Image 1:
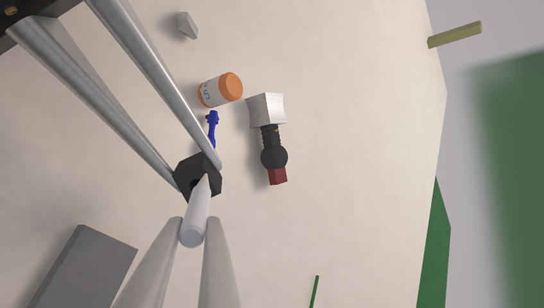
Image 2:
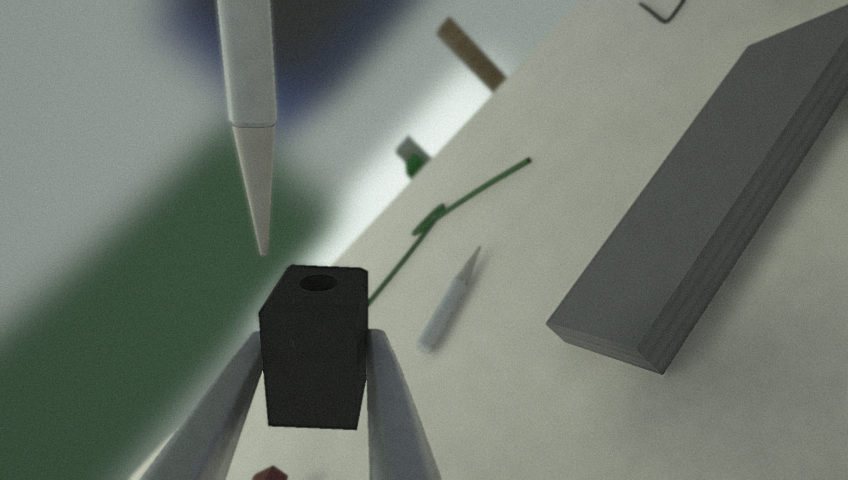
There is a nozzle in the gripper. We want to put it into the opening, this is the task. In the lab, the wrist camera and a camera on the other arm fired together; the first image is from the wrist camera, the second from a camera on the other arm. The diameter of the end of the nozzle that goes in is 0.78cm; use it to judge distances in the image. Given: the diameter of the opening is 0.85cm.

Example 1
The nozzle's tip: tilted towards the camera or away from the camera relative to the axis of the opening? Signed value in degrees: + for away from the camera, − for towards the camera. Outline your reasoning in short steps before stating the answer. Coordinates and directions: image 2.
Tip at x=263, y=254
30 mm back along its center line: x=252, y=105
If it were straight, that would be at x=252, y=105
The difference has a component of 0.0 px away from the camera
At about 0.7 px/mm, that's 0.0 / 0.7 = 0.0 mm
Its tail end leans asin(0.0 / 30) = 0° that way
Answer: 0

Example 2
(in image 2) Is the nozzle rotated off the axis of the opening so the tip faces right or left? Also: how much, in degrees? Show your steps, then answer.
Tip at x=263, y=254
30 mm back along its center line: x=252, y=105
If it were straight, that would be at x=252, y=105
The difference has a component of 0.0 px right
At about 5.69 px/mm, that's 0.0 / 5.69 = 0.0 mm
Its tail end leans asin(0.0 / 30) = 0° that way
Answer: 0 degrees

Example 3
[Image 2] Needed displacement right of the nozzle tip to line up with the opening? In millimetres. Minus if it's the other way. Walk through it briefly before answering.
Tip at x=263, y=254, opening at x=318, y=282
Gap along the axis ≈ 9.1 mm
Pushed straight in, it lands at x=267, y=293
Its miss has a component of 52.1 px left
Scale that way ≈ 4.7 px/mm
Offset = 52.1 / 4.7 = 11.1 mm
Answer: +11.1

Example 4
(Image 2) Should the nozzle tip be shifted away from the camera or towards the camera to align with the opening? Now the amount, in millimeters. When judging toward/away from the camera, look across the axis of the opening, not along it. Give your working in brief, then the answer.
Image 2: tip at x=263, y=254, opening at x=318, y=282
Image 1: tip at x=205, y=174, opening at x=196, y=185
Let g be the gap along the axis, d the offset away from image 2's camera, and s the offset to the right in image 2
s ≈ -11.1 mm
In image 2 it looks 6.5 mm out along the axis: 0.9 g + 0.44 d + 0.02 s = 6.5
In image 1 it looks 3.2 mm across the axis (right is positive): 0.85 d - 0.53 s = 3.2
Solving: g = 9.0 mm, d = -3.2 mm
Answer: Away, 3.2 mm
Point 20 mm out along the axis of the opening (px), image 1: x=192, y=199
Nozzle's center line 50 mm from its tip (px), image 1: x=196, y=214
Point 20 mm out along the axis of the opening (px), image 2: x=315, y=197
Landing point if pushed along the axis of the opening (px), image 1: x=207, y=169
